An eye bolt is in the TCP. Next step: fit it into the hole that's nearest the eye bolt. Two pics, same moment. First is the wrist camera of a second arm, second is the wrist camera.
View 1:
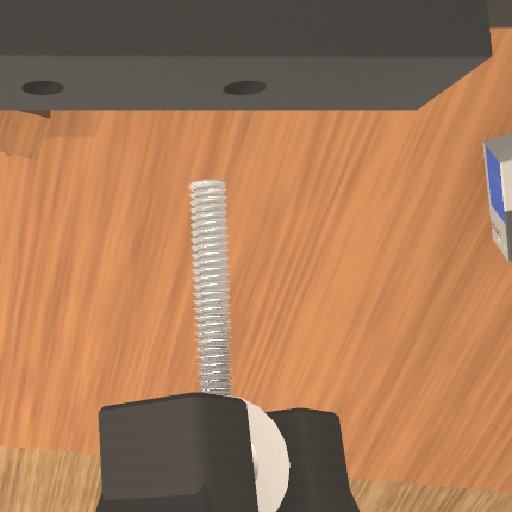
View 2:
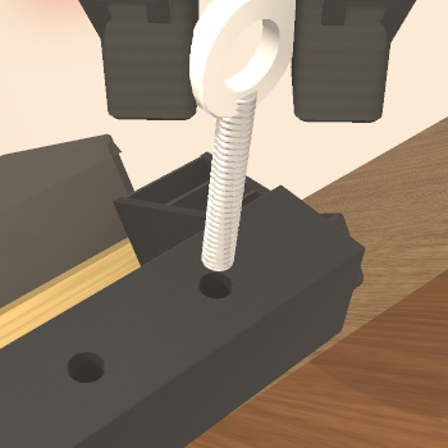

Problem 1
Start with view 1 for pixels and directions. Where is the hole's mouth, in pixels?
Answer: [245, 88]

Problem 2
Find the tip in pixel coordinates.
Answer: [207, 182]

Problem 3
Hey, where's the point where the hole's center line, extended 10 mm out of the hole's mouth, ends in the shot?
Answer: [249, 180]

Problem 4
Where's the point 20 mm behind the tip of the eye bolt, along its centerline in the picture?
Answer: [214, 372]

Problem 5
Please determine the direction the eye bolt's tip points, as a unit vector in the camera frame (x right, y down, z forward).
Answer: [0.00, -0.98, 0.19]

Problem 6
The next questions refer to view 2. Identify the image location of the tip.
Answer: [217, 260]

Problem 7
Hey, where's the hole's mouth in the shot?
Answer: [215, 285]

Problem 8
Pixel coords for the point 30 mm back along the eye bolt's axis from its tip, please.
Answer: [244, 41]

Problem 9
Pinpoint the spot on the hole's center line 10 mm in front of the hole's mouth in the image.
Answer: [222, 230]

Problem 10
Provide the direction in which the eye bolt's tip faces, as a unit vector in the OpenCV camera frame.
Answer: [-0.12, 0.64, 0.76]

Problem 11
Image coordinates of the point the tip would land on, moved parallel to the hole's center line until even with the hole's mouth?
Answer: [211, 312]

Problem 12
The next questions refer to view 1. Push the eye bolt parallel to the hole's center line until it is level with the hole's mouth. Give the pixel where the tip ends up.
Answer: [204, 97]

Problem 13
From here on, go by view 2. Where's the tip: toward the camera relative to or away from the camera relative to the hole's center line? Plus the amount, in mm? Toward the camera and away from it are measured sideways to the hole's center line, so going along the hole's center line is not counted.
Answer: Toward, 5 mm

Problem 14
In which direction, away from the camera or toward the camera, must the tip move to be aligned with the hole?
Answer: Away

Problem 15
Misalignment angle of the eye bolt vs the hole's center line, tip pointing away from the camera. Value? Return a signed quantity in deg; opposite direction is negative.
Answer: 0

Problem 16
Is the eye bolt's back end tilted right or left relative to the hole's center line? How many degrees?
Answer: 0°

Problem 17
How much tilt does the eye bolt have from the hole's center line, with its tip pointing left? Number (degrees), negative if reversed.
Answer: 0
